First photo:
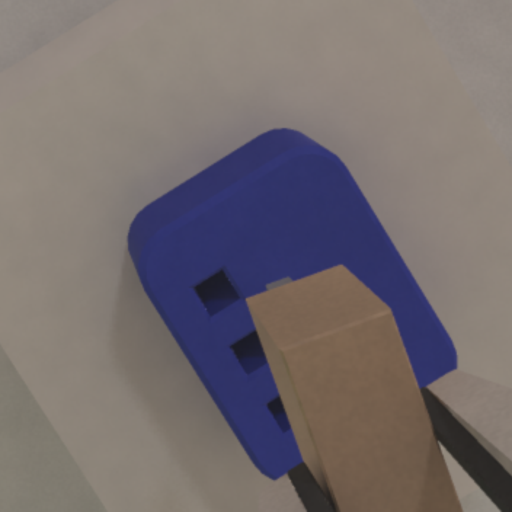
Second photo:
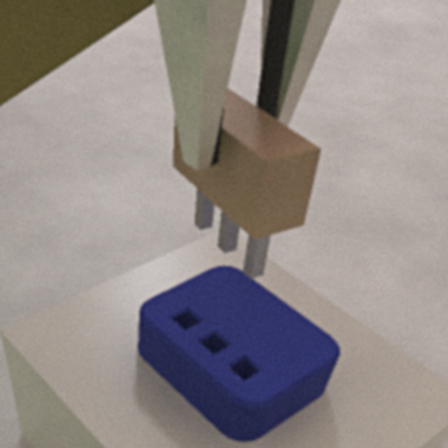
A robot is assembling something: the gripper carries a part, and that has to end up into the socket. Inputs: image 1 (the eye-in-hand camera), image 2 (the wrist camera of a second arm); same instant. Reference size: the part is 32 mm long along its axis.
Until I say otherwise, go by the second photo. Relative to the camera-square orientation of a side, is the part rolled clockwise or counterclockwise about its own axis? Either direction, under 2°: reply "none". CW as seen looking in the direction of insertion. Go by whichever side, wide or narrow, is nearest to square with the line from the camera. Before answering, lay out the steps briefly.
Across its leading end, its midline runs from (220, 250) to (233, 246)
Square to the camera, that would run from (219, 247) to (234, 248)
So it's rolled about 35° counterclockwise
Final answer: counterclockwise
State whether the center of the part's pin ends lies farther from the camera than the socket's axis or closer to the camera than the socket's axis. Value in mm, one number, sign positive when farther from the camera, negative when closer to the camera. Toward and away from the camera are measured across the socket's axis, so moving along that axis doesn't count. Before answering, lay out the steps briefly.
The second photo: leading end at (226, 248), socket at (214, 342)
The first photo: leading end at (309, 372), socket at (254, 353)
Let g be the gap along the axis, d the offset away from the second photo's camera, and s the offset to the right in the second photo
s ≈ -1.3 mm
In the second photo it looks 23.9 mm out along the axis: 0.73 g + 0.69 d = 23.9
In the first photo it looks 5.8 mm out along the axis: 0.46 g - 0.59 d + 0.67 s = 5.8
Solving: g = 25.0 mm, d = 8.2 mm
Final answer: 8.2
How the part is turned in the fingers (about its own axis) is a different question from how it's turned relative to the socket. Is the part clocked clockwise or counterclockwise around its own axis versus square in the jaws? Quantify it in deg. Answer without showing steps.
12° clockwise
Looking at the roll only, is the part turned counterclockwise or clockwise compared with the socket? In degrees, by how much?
12° clockwise
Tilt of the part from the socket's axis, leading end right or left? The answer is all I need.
right
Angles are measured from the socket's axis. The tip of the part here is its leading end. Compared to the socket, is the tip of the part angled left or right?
Right.
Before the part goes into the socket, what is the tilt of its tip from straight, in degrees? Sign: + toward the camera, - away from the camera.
+2°
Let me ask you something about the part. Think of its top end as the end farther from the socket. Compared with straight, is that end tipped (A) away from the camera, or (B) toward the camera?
A
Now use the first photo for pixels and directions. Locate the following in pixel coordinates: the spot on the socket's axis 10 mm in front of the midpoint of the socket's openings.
(270, 381)
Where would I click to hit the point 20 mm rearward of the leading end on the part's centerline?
(357, 439)
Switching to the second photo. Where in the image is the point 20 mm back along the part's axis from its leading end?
(236, 171)
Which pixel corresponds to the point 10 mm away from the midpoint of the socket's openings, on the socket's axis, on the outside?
(219, 315)
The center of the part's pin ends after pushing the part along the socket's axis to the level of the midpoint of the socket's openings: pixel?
(213, 321)
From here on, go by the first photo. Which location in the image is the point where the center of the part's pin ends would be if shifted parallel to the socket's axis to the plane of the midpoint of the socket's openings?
(262, 304)
